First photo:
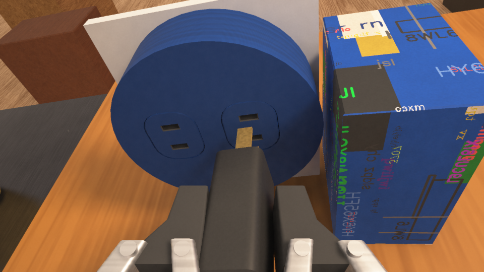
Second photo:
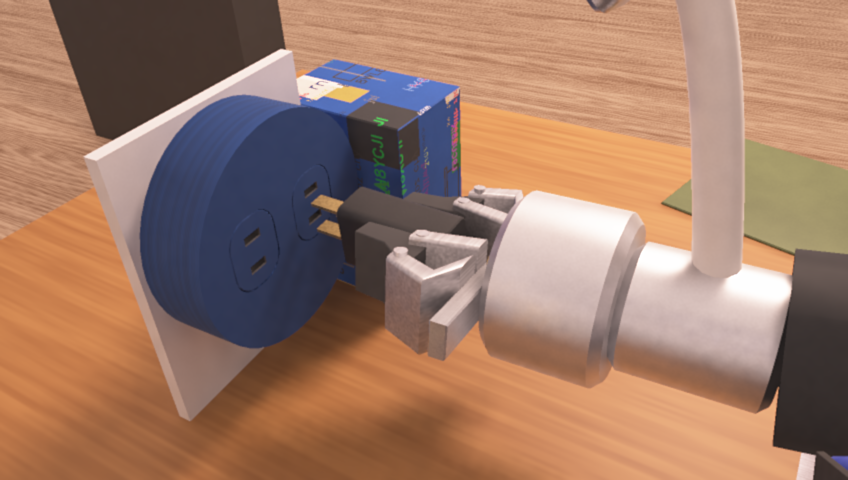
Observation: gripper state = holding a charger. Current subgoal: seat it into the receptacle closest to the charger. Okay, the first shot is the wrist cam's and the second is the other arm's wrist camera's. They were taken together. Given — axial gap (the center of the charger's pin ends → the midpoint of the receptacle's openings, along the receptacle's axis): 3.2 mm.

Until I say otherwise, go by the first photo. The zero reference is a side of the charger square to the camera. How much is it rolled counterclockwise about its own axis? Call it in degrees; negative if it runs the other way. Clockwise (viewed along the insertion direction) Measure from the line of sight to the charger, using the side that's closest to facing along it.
+17
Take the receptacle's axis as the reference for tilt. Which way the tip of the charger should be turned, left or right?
It should be turned to the left.
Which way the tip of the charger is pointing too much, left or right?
It points too much to the right.
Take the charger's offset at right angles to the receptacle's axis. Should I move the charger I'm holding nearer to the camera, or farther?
I should move it nearer.
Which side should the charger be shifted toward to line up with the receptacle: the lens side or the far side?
the lens side
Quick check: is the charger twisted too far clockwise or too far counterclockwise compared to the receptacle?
counterclockwise
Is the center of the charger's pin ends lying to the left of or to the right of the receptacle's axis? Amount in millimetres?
Left, 1.0 mm
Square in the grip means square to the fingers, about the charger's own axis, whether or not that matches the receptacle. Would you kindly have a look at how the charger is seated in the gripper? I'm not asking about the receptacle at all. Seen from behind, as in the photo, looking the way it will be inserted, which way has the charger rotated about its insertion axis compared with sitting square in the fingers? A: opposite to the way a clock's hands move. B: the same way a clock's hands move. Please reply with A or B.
A
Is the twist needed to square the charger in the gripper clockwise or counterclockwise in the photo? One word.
clockwise
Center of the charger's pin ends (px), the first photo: [248, 138]
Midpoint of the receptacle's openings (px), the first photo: [251, 128]
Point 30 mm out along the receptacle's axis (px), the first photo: [251, 183]
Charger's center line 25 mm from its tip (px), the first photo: [245, 185]
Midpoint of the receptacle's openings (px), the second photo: [313, 203]
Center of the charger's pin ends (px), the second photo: [318, 213]
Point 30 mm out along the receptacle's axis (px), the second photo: [376, 221]
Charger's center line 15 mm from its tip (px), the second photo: [348, 223]
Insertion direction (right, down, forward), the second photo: [-0.88, -0.25, 0.41]
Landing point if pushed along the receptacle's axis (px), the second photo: [311, 211]
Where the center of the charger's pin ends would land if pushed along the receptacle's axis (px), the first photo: [248, 133]
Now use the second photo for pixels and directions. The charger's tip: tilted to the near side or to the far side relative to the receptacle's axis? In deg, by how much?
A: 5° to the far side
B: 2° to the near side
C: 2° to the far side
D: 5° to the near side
C
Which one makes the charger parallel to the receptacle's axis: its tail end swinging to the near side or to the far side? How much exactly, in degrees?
Far side, 2°
